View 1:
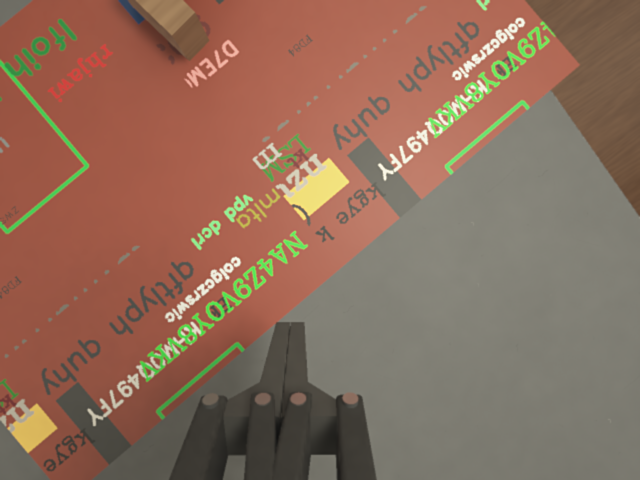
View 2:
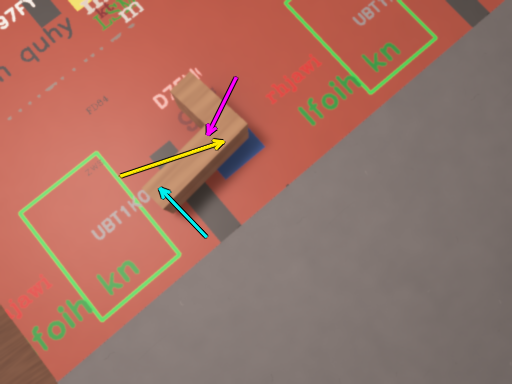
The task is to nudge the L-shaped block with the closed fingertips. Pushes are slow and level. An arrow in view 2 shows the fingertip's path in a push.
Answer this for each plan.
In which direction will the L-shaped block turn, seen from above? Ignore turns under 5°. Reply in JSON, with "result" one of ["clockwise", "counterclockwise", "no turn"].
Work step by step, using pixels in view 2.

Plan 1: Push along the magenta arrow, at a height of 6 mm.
Center of mass: (199, 144)
Path: (235, 78) to (208, 133)
The line of the push goes through the center of mass.
That leaves almost no lever to turn it.
Answer: {"result": "no turn"}
